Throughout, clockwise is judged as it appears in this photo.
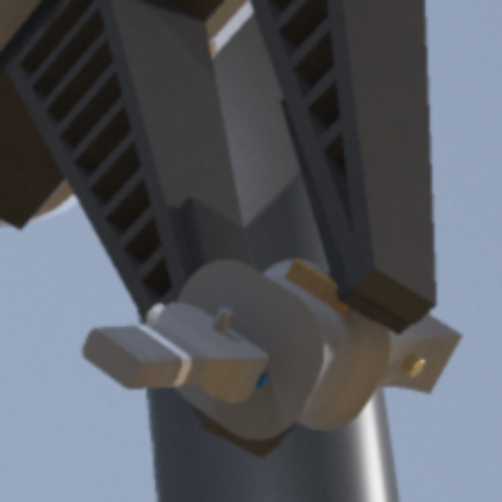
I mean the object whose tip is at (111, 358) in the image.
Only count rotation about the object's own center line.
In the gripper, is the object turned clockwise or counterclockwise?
Counterclockwise
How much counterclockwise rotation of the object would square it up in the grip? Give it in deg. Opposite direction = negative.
-21
